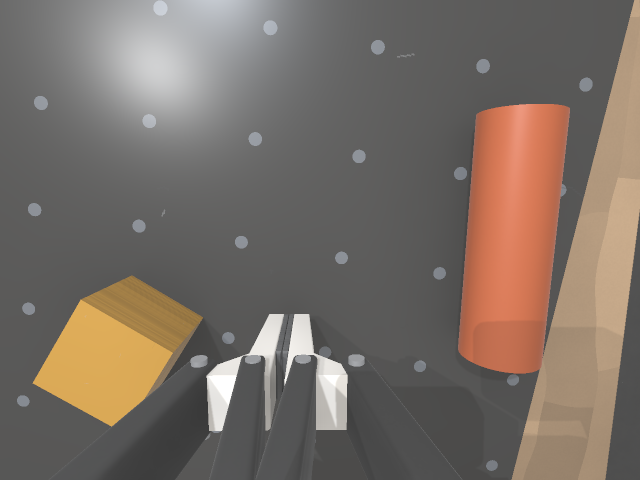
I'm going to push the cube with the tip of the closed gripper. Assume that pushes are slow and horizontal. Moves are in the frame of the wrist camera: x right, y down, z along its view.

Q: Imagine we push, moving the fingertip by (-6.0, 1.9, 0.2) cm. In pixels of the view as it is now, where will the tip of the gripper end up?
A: (145, 378)

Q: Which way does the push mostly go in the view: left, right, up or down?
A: left

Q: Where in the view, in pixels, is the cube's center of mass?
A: (128, 346)

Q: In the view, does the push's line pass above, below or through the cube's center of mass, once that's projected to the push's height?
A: Below it

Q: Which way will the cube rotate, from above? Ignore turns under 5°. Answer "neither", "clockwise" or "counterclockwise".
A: clockwise
